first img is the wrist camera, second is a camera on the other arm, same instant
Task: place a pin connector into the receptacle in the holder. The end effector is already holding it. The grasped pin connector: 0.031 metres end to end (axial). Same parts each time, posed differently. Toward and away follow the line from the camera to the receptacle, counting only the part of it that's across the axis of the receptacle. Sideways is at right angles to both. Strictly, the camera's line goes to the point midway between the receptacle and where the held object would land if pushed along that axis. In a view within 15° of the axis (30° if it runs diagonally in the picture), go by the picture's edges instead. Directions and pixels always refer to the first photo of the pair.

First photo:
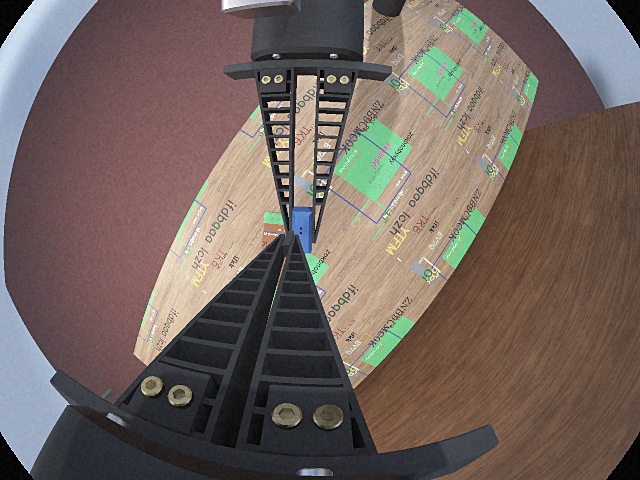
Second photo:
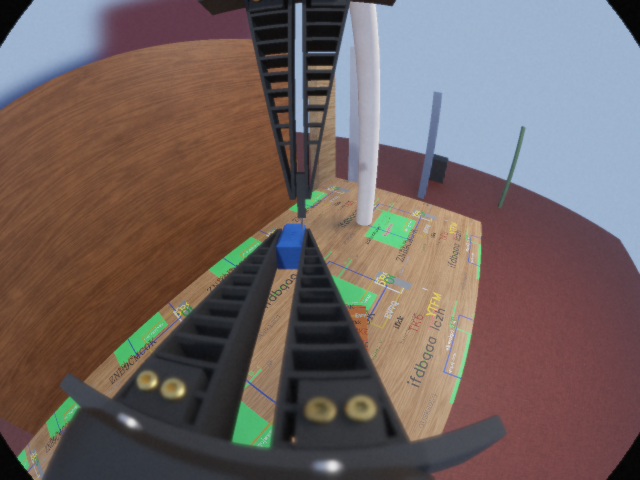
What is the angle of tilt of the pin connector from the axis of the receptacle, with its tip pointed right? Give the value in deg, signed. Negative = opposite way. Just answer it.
0
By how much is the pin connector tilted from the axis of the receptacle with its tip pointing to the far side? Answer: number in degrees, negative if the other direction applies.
1
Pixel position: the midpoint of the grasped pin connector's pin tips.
(292, 232)
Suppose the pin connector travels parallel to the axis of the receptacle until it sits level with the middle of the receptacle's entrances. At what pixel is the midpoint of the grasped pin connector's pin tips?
(292, 230)
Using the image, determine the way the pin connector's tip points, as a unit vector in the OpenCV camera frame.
[-0.01, -0.37, 0.93]

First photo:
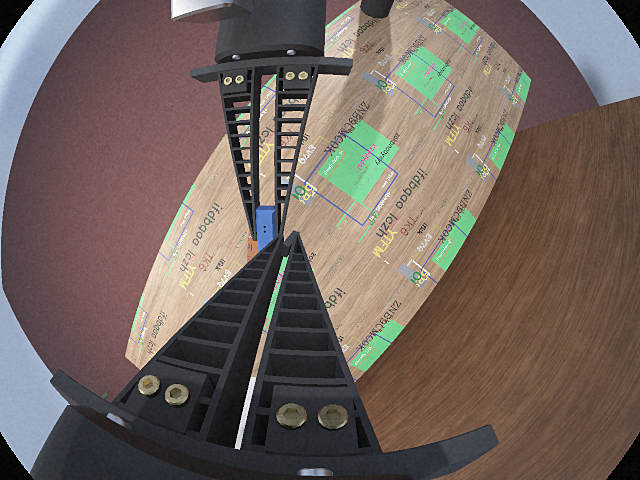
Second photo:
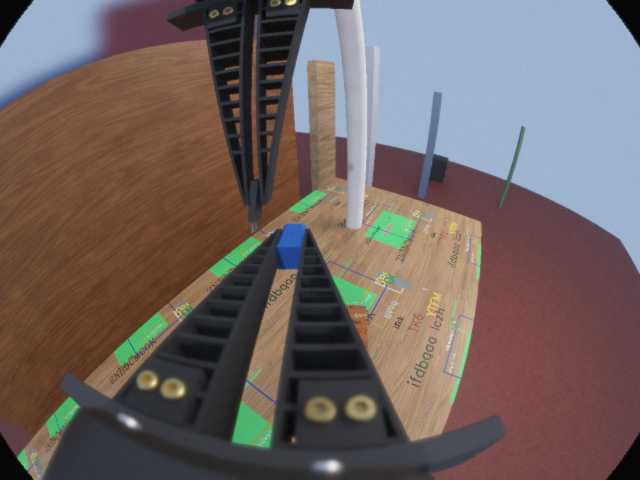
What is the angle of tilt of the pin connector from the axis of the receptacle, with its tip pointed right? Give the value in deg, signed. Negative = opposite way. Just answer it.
9
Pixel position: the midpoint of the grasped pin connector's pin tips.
(297, 232)
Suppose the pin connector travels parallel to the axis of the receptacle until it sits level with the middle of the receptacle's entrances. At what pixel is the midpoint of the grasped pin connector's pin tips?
(297, 232)
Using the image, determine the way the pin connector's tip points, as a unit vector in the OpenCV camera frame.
[0.16, -0.35, 0.92]
